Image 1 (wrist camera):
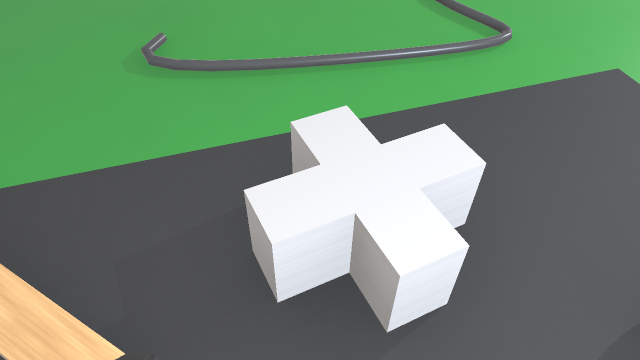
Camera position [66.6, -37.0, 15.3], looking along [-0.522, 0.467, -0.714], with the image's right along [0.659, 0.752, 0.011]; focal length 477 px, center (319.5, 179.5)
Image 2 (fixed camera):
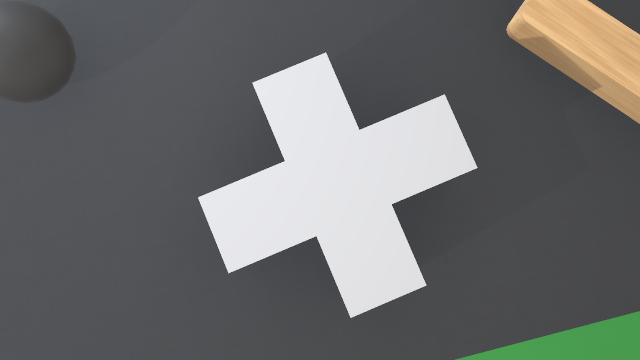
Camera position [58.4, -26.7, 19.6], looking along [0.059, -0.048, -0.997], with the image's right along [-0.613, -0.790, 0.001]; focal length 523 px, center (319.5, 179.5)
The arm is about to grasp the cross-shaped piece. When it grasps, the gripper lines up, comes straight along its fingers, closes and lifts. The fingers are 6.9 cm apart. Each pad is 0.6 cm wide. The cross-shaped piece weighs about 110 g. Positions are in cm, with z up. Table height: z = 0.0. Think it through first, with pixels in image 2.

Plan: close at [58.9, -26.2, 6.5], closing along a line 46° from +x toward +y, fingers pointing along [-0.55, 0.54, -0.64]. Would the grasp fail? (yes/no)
Open fingertips: [155, 198] and [429, 230]
Their height above the table: 6.5 cm
Way in: clear.
Between the pads: nothing. They close 3.7 cm to the side of it.
Answer: yes
